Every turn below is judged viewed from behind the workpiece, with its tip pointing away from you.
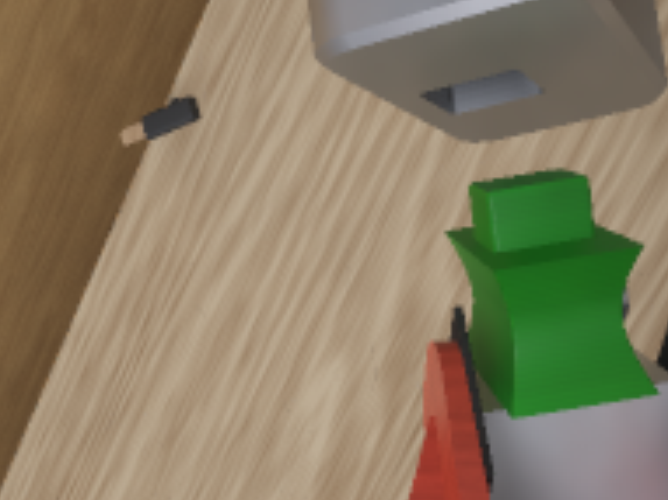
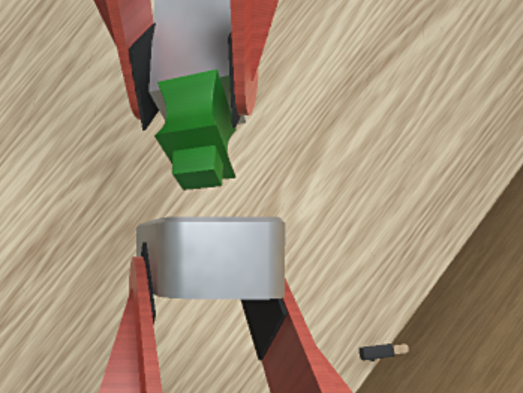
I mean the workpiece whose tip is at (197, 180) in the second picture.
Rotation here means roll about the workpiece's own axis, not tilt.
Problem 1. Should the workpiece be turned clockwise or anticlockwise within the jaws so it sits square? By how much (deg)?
anticlockwise, 1°
